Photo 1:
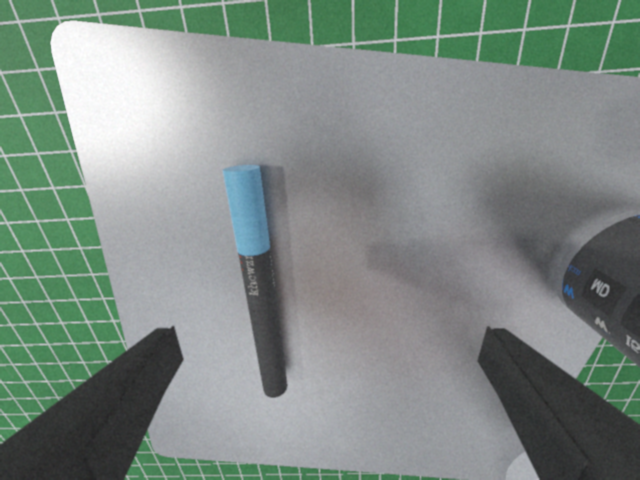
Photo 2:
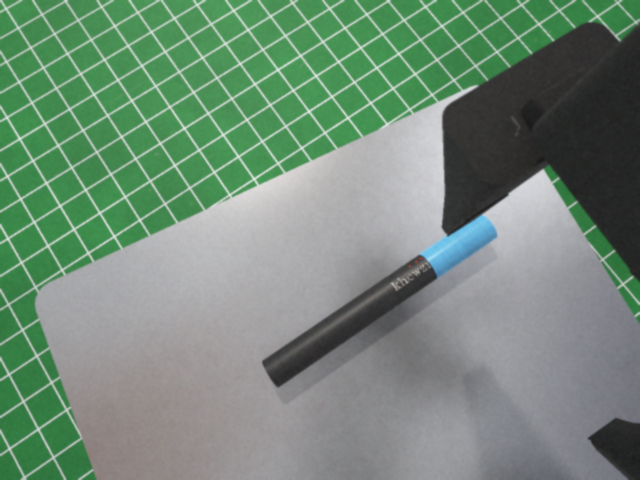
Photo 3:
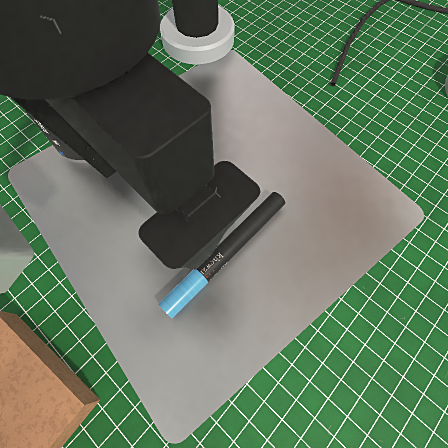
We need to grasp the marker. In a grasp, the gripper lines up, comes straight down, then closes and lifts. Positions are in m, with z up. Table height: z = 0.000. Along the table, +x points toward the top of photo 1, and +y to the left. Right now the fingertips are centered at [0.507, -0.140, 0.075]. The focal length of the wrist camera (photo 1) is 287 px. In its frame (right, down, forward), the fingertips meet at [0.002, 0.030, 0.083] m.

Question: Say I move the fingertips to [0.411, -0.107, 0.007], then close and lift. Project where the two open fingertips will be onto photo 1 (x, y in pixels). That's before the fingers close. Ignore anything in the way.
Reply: [208, 378] and [343, 379]

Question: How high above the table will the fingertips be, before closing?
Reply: 0.007 m

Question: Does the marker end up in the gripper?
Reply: Yes.
